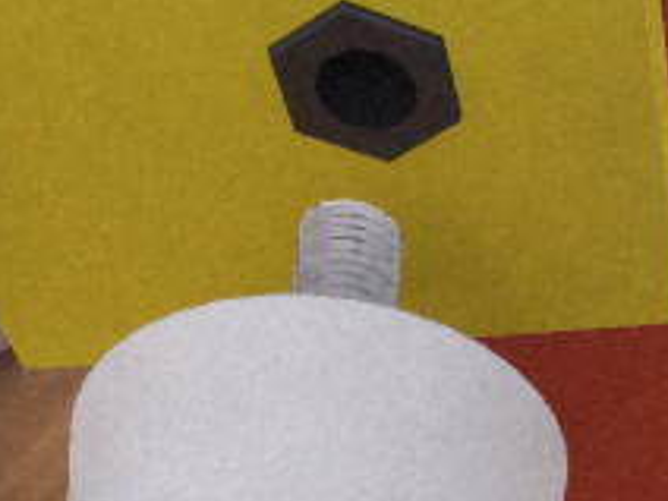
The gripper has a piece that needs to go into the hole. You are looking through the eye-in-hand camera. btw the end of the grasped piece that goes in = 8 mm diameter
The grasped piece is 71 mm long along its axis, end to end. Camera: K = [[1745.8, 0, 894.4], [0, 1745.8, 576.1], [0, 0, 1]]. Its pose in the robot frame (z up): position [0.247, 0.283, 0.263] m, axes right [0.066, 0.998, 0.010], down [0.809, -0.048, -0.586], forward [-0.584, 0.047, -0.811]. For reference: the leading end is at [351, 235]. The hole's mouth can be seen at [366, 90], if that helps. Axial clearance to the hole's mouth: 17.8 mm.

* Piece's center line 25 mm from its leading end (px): [326, 479]
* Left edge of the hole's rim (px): [314, 81]
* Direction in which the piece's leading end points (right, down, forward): [-0.11, -0.81, 0.58]
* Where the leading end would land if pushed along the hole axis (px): [366, 90]
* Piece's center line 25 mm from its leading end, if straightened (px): [326, 480]

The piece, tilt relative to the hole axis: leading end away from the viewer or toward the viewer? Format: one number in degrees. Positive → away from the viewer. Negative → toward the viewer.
0

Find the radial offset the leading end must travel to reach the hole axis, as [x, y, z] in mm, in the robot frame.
[0.0, 0.0, 0.0]

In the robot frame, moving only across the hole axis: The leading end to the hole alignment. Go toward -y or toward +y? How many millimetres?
0.0 mm

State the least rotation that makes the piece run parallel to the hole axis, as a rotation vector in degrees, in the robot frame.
[0, 0, 0]
